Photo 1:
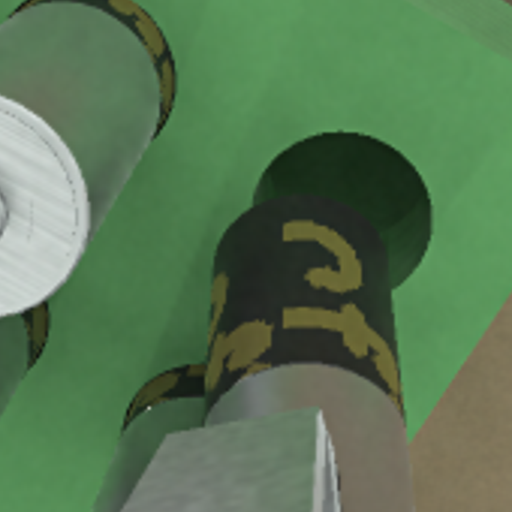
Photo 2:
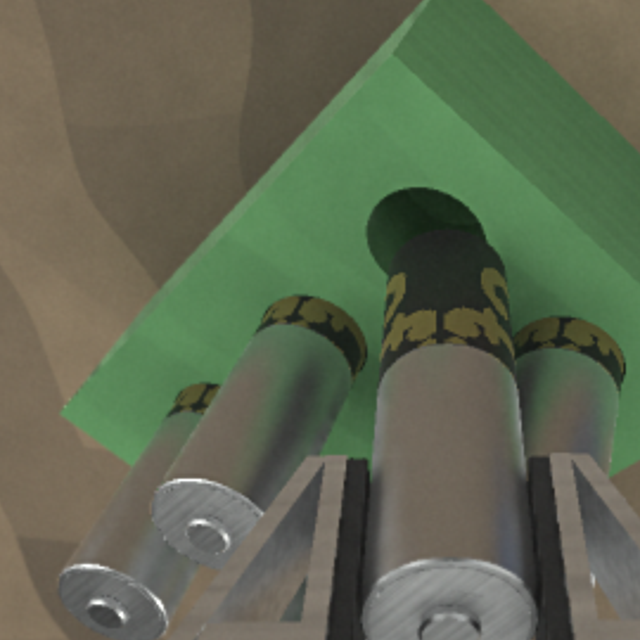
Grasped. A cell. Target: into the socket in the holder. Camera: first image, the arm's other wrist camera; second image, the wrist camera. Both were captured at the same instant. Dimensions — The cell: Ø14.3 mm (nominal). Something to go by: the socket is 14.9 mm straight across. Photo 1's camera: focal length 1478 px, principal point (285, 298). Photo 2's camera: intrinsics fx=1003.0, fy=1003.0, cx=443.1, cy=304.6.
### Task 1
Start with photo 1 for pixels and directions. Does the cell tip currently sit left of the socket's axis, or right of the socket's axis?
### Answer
Left
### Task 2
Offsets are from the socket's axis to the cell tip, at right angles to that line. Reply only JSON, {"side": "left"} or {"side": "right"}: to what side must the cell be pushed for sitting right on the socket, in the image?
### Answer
{"side": "right"}
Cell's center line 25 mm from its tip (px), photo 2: (447, 415)
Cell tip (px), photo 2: (446, 279)
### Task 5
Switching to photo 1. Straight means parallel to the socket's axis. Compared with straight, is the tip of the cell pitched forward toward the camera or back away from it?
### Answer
The tip is pitched forward toward the camera.
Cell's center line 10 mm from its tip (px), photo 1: (302, 339)
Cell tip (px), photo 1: (300, 267)
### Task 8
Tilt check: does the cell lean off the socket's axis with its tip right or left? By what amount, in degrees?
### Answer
6 degrees left
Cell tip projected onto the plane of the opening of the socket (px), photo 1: (302, 260)
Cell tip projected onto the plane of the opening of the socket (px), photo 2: (449, 272)
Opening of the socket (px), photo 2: (426, 242)
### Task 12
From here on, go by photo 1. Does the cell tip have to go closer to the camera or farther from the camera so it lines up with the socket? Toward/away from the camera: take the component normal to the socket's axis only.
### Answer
Closer
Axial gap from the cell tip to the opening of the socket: 1.6 mm
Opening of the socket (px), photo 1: (341, 220)
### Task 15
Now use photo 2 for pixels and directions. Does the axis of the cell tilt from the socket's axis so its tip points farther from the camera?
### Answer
Yes
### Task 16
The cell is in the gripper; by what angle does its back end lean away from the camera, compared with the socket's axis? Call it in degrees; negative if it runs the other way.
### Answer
-6
